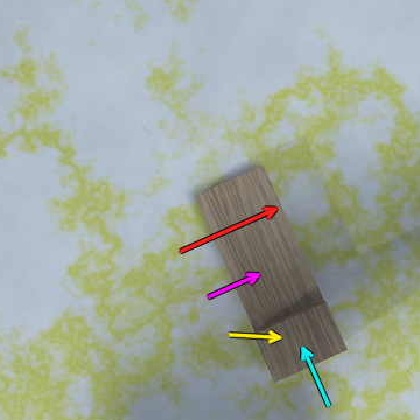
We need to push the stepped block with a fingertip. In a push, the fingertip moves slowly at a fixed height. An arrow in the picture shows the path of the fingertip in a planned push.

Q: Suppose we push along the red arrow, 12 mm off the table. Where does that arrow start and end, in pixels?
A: From (181, 251) to (275, 209)

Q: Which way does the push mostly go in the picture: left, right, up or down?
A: right

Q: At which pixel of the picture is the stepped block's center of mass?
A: (277, 288)

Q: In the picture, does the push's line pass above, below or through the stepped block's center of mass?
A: Above it

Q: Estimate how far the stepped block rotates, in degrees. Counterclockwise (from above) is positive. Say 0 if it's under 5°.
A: -34
